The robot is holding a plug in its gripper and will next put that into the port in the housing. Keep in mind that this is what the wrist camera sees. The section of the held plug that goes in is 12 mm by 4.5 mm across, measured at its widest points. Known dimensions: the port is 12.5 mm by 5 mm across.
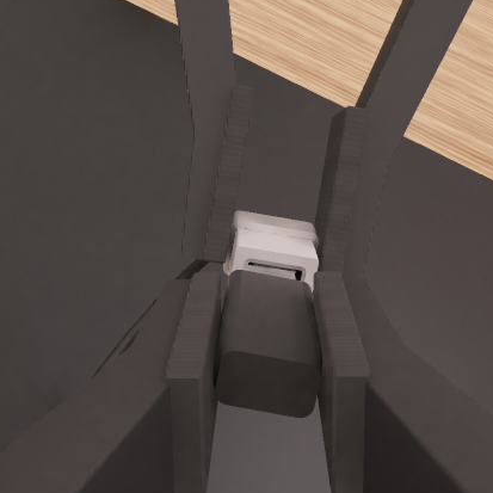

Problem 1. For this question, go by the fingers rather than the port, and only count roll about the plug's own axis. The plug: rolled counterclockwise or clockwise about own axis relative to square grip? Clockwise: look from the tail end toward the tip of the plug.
Clockwise
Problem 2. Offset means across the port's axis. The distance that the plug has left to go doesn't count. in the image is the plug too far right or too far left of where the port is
too far left
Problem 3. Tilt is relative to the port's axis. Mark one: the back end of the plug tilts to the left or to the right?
left
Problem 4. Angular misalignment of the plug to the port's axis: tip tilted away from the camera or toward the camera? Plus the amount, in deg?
Away, 2°
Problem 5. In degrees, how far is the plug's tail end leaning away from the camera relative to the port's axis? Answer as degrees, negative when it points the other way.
-2
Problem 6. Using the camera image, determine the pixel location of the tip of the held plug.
(267, 277)
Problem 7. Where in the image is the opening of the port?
(273, 276)
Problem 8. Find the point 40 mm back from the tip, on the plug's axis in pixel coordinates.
(267, 359)
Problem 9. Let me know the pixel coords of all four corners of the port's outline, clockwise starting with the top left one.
(248, 261), (302, 270), (298, 290), (244, 282)
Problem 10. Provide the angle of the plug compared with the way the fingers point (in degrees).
0°
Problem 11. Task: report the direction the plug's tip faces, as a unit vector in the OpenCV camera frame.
[-0.01, -0.20, 0.98]
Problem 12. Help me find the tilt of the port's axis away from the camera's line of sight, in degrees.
22°
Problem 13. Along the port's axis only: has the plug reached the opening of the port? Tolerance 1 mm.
Yes
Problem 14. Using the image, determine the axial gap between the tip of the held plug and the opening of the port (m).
0.0004 m
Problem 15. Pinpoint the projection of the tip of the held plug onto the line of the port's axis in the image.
(273, 277)
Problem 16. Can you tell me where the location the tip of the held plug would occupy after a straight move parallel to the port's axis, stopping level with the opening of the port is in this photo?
(267, 276)
